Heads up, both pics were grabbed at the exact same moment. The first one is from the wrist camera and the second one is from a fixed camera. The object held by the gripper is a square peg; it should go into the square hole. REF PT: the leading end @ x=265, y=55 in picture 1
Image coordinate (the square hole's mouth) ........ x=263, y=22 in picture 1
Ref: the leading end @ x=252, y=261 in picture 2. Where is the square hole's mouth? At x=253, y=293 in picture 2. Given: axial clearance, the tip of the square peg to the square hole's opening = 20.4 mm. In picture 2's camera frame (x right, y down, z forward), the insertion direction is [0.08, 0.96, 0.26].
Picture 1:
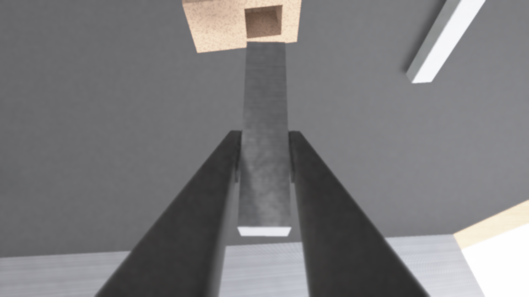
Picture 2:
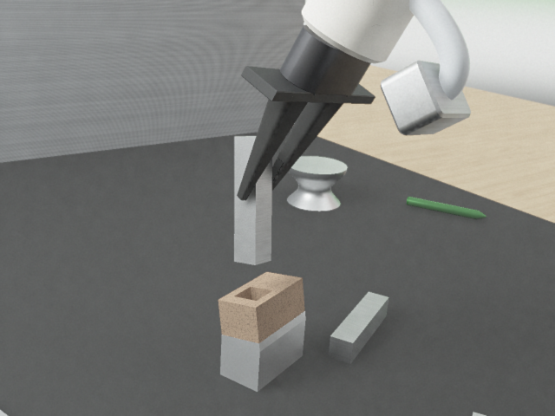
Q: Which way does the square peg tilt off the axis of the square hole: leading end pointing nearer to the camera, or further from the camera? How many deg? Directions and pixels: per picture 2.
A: nearer, 6°

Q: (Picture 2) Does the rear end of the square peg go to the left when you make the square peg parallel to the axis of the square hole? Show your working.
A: Leading end at x=252, y=261
50 mm back along its center line: x=253, y=178
If it were straight, that would be at x=245, y=180
The difference has a component of 8.3 px to the right
At about 1.7 px/mm, that's 8.3 / 1.7 = 4.9 mm
Its rear end leans asin(4.9 / 50) = 6° that way, so its leading end points to the left
=> yes

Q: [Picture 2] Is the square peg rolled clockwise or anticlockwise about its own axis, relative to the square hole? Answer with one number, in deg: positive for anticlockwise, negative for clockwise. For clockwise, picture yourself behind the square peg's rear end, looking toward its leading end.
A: -1
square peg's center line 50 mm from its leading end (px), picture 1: x=264, y=161
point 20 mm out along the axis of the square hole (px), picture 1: x=270, y=54
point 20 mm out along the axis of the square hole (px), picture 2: x=250, y=262
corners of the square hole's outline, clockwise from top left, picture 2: x=233, y=296, x=250, y=286, x=272, y=290, x=256, y=300
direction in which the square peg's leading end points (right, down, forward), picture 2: [-0.01, 0.99, 0.14]
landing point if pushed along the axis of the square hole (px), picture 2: x=255, y=292
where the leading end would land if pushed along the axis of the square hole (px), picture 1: x=259, y=22
